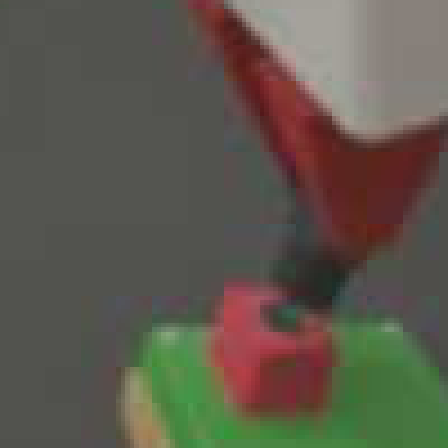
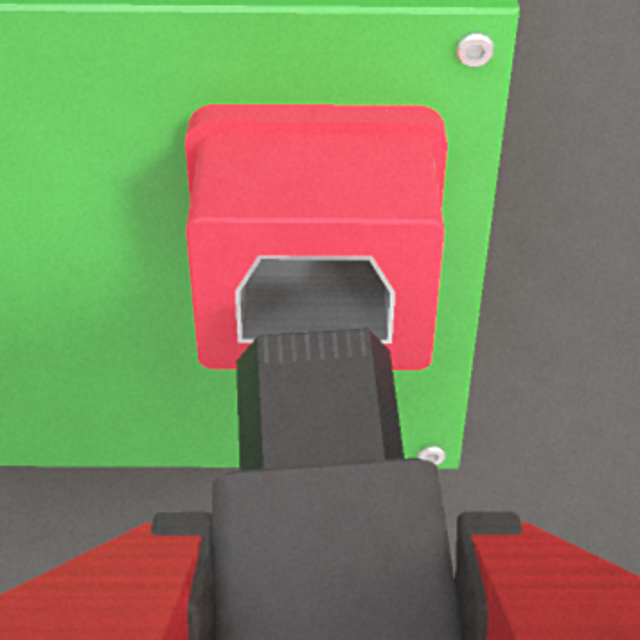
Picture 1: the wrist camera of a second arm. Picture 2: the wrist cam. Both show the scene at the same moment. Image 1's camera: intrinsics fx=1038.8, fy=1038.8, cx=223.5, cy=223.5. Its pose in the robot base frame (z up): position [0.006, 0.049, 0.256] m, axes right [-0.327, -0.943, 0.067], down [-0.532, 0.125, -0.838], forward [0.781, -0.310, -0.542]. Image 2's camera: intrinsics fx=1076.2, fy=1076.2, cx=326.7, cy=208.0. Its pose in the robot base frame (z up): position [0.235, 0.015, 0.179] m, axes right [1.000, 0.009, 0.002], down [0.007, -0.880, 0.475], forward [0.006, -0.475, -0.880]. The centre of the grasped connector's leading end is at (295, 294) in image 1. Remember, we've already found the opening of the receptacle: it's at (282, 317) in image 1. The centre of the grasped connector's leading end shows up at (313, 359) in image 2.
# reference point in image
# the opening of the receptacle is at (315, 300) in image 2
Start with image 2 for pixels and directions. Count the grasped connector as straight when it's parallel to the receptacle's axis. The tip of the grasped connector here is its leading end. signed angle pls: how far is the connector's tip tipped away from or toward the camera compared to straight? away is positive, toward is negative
-14.7°

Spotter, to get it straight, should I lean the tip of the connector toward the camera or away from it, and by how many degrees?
Away from the camera, 14.7°

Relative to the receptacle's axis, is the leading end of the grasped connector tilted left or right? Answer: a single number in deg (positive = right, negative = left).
-4.9

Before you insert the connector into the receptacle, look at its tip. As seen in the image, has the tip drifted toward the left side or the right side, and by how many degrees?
The left side, 4.9 degrees

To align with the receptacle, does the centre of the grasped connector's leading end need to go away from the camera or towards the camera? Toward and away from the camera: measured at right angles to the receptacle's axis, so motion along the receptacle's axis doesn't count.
Towards

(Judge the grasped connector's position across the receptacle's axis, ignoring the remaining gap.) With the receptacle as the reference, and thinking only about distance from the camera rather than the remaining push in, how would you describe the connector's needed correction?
Closer to the camera
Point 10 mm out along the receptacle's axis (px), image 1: (291, 291)
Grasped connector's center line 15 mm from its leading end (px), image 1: (318, 252)
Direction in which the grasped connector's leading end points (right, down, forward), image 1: [-0.43, 0.85, 0.30]
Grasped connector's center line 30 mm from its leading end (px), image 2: (333, 601)
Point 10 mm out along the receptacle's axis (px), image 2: (314, 355)
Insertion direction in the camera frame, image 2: [0.00, -0.62, 0.79]
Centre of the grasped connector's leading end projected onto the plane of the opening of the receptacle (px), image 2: (313, 310)
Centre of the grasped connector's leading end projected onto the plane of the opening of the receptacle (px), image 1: (288, 317)

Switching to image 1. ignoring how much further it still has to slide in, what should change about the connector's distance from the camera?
make it closer

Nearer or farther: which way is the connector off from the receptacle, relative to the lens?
Farther
